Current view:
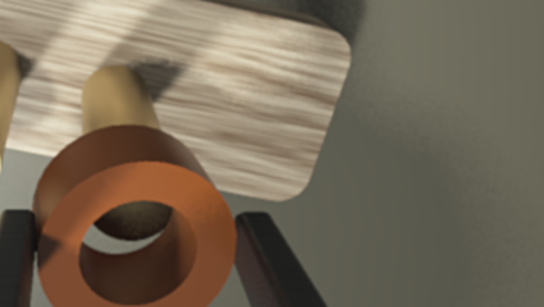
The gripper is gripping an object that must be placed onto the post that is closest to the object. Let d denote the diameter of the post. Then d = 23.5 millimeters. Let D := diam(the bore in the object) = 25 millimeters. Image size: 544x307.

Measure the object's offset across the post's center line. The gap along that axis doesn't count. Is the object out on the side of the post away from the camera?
No
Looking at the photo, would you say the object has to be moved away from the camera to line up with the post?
Yes
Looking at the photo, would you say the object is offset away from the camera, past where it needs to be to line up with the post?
No
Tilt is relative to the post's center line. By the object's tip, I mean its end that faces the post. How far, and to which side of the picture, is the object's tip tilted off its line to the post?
7° to the left
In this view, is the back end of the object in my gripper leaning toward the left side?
No
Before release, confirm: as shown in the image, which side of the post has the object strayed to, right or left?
Left
